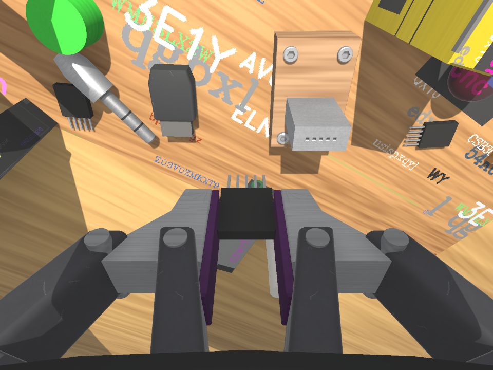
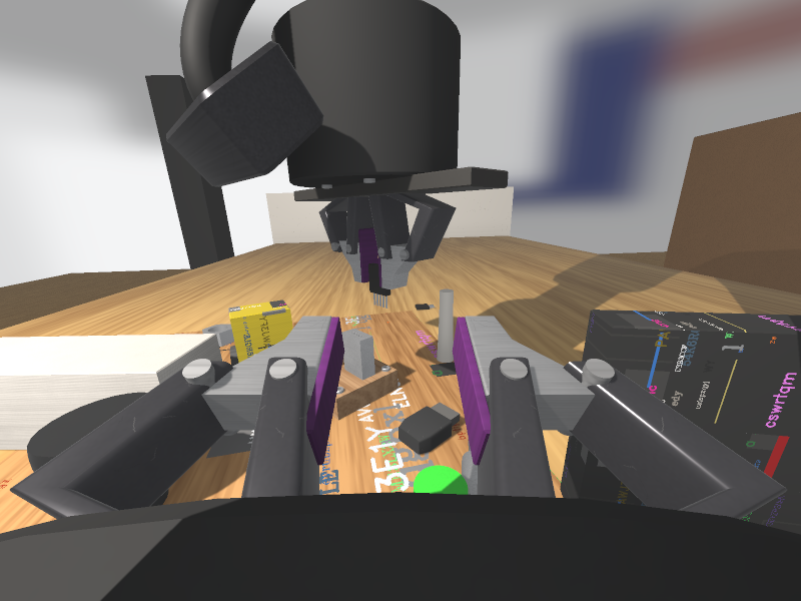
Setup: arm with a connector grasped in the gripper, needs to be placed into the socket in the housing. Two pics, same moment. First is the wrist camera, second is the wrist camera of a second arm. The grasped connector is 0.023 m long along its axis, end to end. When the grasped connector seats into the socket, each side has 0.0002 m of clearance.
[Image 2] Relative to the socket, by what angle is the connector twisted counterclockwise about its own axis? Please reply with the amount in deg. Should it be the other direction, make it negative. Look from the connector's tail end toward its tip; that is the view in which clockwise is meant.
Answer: 0

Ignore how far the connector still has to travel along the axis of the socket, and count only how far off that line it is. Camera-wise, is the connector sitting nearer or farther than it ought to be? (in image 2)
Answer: nearer

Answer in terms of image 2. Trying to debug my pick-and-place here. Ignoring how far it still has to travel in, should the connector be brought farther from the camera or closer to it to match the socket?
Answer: Farther

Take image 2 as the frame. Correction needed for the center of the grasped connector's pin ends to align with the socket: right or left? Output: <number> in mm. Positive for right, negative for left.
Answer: -15

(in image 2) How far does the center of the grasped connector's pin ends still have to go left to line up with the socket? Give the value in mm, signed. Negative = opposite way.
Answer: 15
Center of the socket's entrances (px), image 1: (321, 139)
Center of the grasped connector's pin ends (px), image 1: (246, 175)
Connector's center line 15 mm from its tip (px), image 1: (246, 210)
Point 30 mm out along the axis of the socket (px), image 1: (342, 191)
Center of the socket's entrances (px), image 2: (356, 334)
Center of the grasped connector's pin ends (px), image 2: (380, 306)
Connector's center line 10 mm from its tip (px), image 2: (379, 288)
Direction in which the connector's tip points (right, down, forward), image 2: [0.03, 0.95, 0.31]
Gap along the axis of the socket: 25 mm
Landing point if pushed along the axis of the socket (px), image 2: (382, 347)
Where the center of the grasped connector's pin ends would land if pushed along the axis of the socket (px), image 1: (246, 135)

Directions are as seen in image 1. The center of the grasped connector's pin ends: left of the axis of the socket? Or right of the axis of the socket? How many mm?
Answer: 26 mm left

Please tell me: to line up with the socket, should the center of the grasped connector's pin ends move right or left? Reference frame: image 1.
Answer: Right

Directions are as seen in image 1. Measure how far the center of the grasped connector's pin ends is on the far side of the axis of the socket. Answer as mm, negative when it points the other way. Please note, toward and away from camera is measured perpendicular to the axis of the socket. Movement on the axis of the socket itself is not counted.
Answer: -9

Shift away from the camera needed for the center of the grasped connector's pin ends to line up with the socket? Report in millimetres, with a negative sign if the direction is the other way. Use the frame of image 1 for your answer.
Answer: 9

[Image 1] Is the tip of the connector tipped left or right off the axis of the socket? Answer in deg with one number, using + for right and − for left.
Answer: 0
